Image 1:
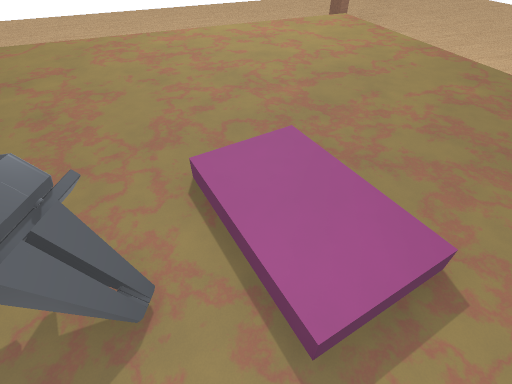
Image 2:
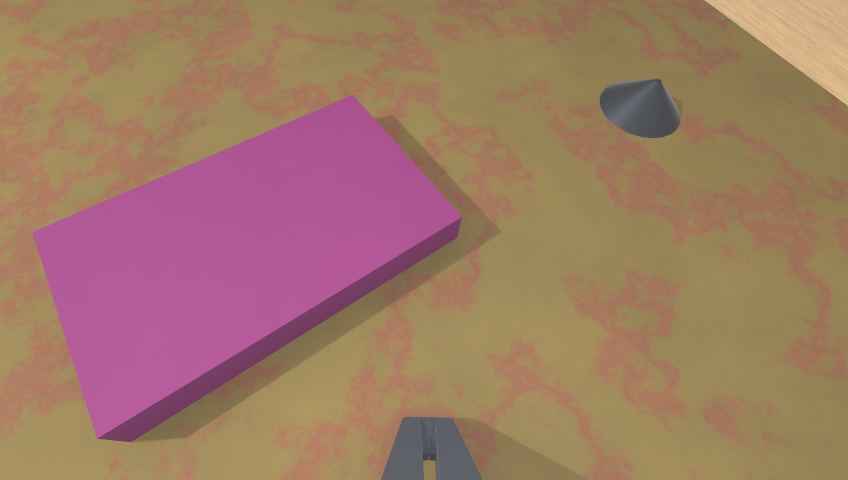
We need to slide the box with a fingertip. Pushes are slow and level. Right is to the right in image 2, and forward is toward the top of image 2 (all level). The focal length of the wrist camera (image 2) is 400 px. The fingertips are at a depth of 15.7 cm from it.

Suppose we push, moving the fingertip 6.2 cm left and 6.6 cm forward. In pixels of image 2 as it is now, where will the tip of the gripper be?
(294, 265)

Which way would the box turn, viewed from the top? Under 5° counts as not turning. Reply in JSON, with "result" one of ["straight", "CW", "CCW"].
{"result": "straight"}

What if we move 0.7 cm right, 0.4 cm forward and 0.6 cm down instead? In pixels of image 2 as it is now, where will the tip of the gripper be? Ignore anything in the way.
(443, 411)
